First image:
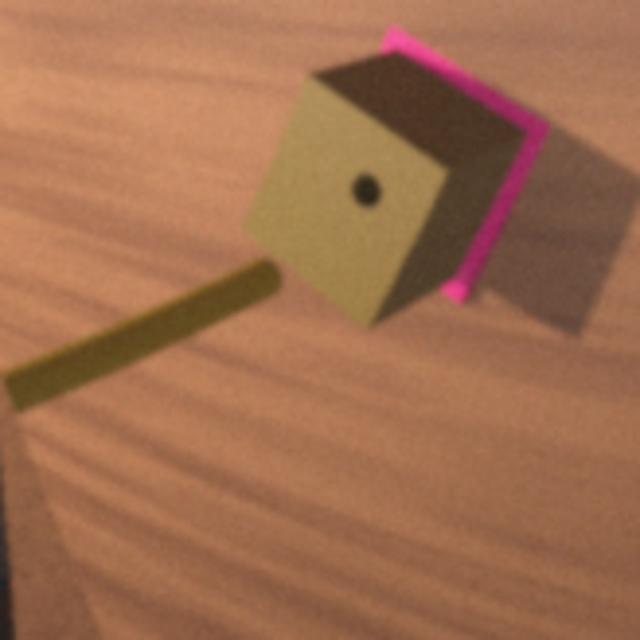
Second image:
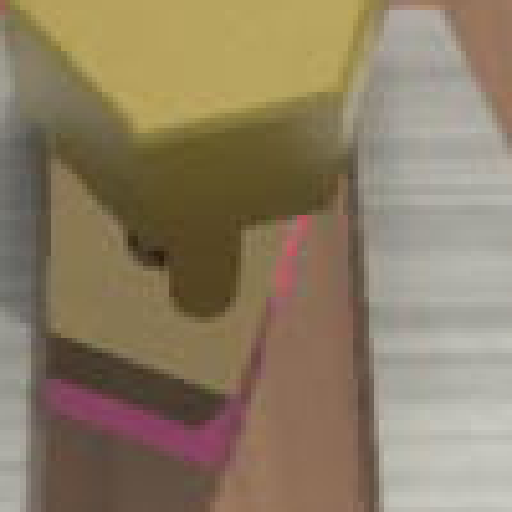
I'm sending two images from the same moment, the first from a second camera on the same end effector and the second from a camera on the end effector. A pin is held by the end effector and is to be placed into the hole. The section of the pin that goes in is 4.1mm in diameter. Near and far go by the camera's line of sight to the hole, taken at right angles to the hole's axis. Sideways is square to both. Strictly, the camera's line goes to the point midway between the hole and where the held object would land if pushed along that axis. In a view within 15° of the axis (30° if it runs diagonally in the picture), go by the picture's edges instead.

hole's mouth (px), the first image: (366, 191)
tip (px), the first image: (271, 273)
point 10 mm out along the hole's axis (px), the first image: (313, 213)
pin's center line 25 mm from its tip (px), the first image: (61, 371)
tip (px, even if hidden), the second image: (203, 287)
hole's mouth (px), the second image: (159, 237)
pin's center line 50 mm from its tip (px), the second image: (201, 38)
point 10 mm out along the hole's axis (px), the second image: (176, 211)
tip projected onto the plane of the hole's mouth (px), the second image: (155, 344)
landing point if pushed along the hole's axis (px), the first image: (416, 208)

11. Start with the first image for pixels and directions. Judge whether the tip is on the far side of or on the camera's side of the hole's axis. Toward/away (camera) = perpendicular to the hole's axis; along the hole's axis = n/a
camera's side

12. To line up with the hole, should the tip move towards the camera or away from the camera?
away

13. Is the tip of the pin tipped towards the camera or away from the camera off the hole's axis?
towards

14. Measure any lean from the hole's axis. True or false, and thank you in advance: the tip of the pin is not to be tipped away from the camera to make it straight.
False

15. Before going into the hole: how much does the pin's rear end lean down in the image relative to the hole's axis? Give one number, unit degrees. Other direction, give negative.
3
